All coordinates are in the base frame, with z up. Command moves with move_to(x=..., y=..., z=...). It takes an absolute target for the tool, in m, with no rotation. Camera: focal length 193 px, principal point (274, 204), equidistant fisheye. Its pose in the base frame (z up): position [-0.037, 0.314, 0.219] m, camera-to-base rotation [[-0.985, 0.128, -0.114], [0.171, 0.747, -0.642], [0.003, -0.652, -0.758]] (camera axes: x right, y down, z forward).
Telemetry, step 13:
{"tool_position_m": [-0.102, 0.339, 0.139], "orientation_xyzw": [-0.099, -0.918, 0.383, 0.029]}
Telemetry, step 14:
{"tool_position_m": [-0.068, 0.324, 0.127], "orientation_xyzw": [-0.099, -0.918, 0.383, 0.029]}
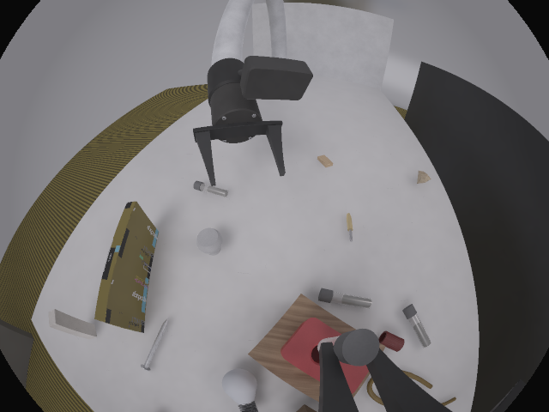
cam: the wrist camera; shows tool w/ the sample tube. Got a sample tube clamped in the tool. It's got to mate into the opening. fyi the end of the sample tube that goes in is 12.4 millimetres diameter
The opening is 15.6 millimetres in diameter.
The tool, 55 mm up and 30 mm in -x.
move_to(x=-0.098, y=0.324, z=0.182)
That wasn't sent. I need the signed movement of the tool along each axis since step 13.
[0.034, -0.015, -0.012]
